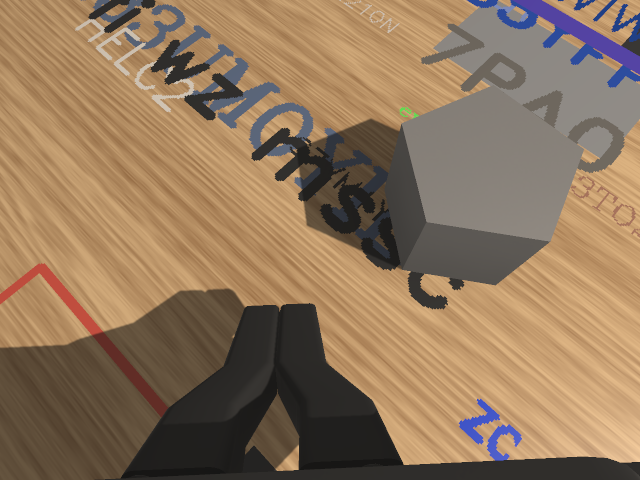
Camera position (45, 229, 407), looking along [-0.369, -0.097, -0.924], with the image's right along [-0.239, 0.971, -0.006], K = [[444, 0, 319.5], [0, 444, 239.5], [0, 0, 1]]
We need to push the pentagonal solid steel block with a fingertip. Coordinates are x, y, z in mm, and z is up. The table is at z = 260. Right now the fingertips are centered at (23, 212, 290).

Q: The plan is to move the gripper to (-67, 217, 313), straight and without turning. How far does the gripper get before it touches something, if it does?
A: All the way
